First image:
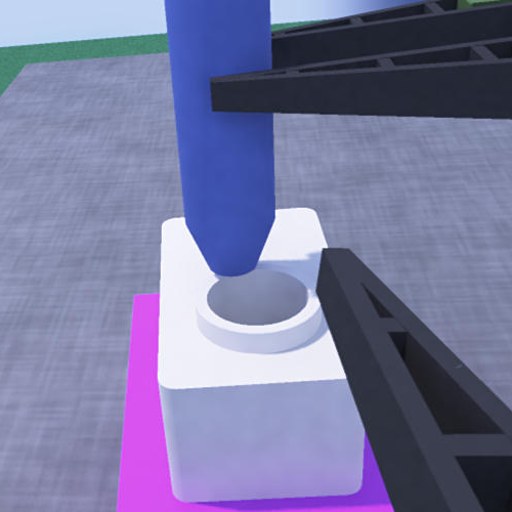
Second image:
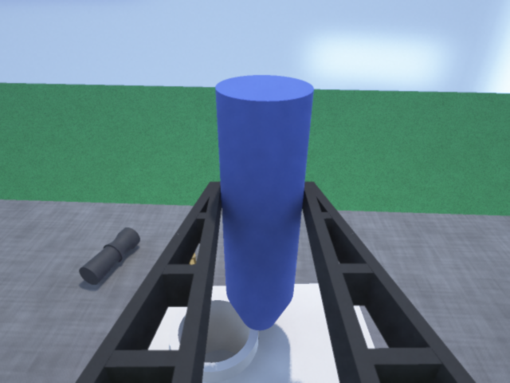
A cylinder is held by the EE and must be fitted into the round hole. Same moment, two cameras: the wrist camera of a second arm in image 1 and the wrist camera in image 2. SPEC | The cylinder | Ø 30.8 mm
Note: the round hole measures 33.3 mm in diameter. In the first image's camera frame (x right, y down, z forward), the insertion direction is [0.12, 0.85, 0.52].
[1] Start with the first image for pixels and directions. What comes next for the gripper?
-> Shift the cylinder 7.7 mm right and 20.9 mm to the near side. Then push it straight in.
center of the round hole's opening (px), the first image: x=257, y=296
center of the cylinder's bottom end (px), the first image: x=232, y=263
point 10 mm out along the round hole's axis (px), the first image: x=256, y=270
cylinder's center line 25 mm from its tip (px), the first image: x=228, y=200
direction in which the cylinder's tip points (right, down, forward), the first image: [0.12, 0.85, 0.52]
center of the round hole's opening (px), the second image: x=214, y=328
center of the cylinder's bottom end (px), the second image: x=259, y=315
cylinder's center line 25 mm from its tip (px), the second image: x=260, y=278
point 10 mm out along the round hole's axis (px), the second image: x=213, y=314
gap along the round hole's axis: 0.1 mm
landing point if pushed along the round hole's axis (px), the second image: x=259, y=315
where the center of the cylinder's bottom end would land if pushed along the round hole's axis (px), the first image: x=232, y=264
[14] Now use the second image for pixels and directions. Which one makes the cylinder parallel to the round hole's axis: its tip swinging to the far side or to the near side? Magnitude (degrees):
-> 0 deg
